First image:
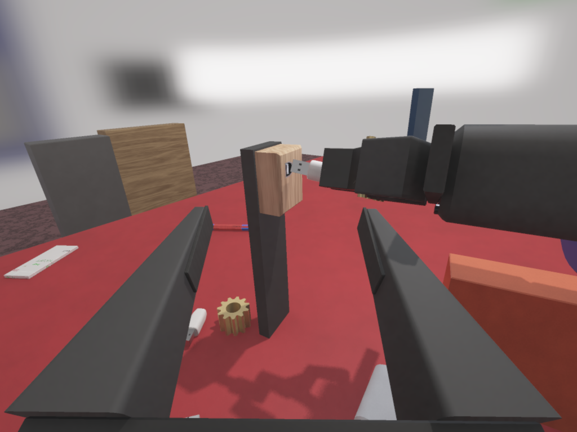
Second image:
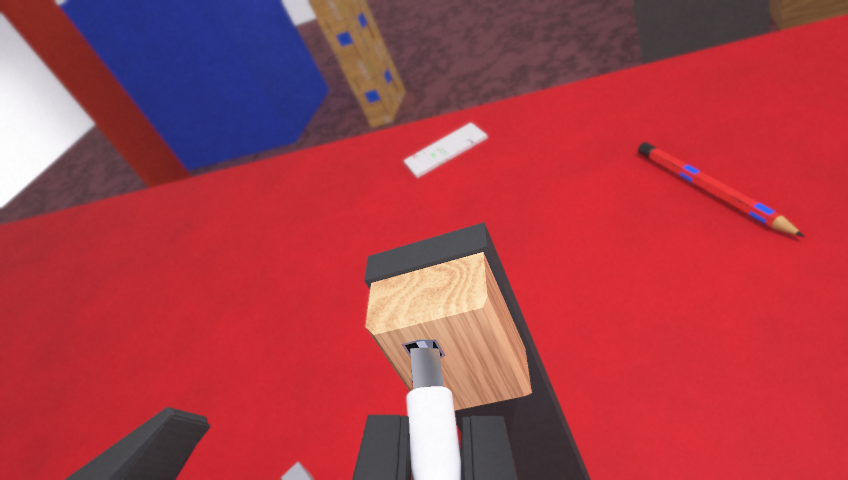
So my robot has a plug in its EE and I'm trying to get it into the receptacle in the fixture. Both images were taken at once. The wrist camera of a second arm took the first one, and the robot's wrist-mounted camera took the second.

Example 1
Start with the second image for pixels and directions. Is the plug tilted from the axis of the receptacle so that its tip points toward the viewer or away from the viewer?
toward
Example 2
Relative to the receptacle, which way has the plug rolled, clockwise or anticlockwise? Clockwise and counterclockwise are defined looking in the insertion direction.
clockwise
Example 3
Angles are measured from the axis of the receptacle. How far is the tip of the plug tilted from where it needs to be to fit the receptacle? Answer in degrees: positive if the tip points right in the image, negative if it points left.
-6°
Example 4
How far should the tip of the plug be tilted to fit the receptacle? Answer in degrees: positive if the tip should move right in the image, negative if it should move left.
+6°
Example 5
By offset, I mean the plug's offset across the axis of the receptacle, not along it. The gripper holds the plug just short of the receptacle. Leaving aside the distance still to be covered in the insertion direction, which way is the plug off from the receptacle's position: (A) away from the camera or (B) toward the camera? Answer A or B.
B
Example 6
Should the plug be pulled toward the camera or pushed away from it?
pushed
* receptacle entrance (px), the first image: (288, 169)
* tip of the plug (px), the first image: (293, 166)
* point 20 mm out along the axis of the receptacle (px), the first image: (317, 171)
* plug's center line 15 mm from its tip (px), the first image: (315, 170)
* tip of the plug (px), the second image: (424, 355)
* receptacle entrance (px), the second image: (424, 351)
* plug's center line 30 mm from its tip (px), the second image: (436, 474)
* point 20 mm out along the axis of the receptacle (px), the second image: (422, 419)
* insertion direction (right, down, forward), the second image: [0.02, -0.64, 0.77]
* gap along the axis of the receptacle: 3.1 mm
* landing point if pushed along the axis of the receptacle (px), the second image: (425, 345)
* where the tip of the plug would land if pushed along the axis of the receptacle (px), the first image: (289, 165)
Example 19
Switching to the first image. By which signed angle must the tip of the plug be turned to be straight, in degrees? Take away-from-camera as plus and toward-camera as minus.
+5°
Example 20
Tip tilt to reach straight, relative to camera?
5° away from the camera.
